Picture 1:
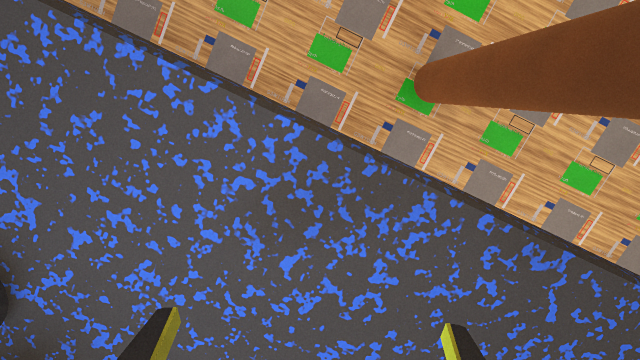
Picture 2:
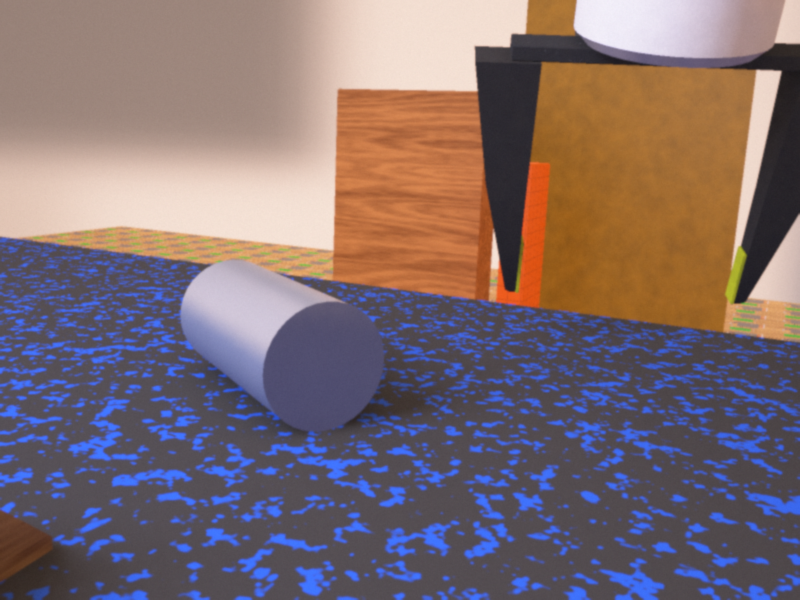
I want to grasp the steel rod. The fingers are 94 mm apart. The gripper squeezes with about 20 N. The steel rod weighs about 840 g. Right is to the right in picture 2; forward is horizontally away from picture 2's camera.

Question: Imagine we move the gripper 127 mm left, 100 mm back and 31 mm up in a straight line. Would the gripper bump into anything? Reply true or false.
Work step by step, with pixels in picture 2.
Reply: Path of the gripper's tip: (622, 293) to (325, 245)
Height above the table: 24 mm to 55 mm
Nothing is in the way.
Answer: false
